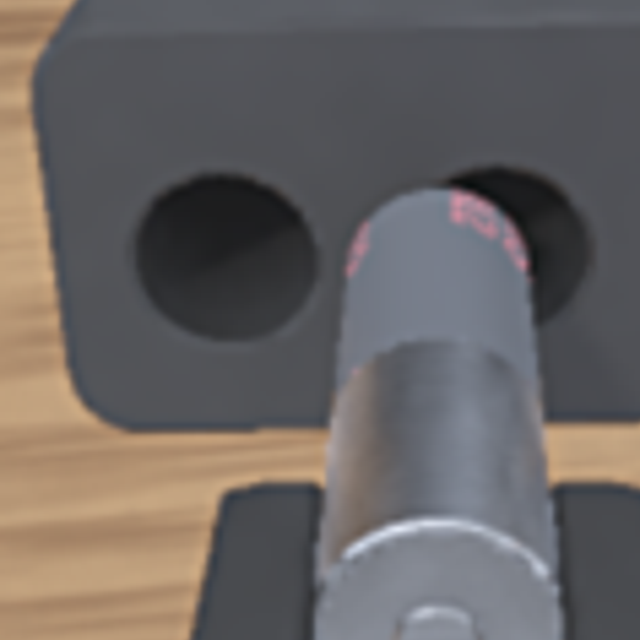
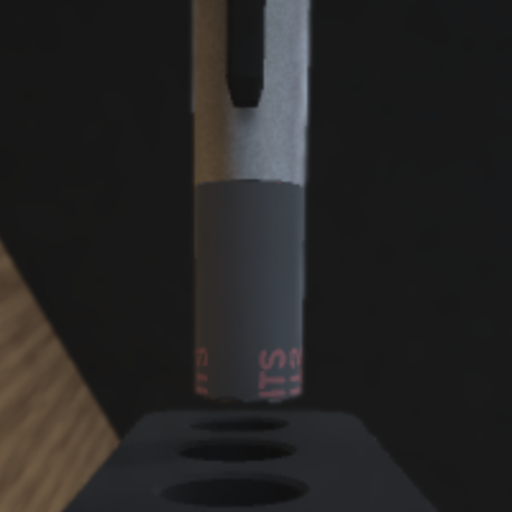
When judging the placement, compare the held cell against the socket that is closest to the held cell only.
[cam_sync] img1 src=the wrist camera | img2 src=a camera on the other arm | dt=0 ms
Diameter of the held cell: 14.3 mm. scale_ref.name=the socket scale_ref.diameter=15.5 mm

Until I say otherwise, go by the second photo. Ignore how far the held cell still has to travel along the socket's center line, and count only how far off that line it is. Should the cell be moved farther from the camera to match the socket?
No
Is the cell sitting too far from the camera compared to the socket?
Yes
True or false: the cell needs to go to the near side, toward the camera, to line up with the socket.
True
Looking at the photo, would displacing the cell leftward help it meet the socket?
Yes
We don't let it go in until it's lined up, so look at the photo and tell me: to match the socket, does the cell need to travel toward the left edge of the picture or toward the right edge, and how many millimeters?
Toward the left edge, 1.9 mm
